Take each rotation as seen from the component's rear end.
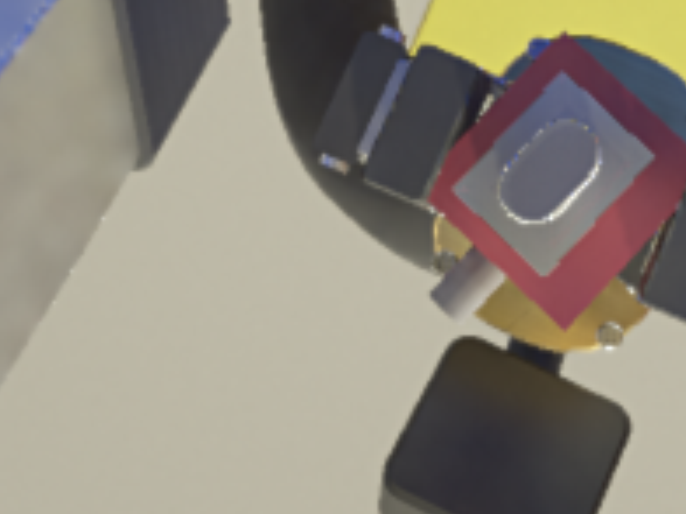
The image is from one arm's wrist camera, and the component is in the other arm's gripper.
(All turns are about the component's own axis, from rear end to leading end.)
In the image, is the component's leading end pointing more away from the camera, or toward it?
Toward
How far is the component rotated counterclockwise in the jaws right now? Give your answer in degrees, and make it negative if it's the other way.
+19.5
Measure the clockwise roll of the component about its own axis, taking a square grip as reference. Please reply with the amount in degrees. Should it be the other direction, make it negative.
-19.5
